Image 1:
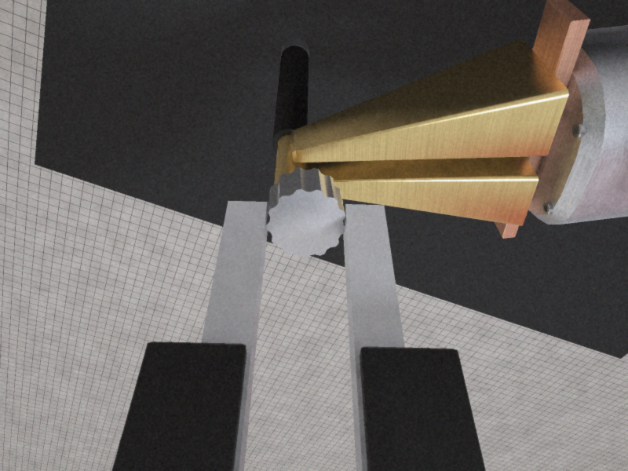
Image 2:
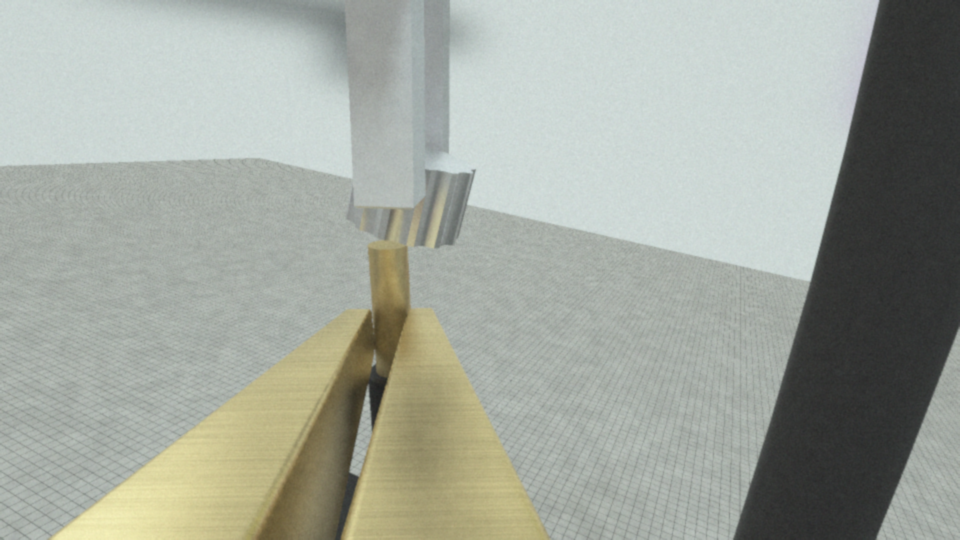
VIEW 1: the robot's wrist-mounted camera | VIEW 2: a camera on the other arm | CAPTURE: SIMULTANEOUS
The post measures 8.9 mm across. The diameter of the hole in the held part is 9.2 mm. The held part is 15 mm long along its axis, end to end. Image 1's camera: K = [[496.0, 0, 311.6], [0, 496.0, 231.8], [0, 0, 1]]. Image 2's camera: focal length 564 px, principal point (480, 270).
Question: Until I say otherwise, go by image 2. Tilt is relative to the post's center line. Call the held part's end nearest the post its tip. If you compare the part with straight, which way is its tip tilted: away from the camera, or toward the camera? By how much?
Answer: Away from the camera, 6 degrees
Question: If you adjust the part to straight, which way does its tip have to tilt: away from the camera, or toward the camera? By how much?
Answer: Toward the camera, 6 degrees
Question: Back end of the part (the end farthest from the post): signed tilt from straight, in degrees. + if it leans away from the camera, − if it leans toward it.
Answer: -6°
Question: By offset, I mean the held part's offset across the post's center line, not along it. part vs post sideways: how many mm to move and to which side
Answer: 3 mm, left
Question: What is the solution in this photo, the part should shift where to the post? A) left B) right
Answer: A
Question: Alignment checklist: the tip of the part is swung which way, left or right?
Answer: left
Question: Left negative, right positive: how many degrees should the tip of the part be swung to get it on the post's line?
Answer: 14°
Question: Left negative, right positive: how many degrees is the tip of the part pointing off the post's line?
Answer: -14°
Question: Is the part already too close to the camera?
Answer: Yes
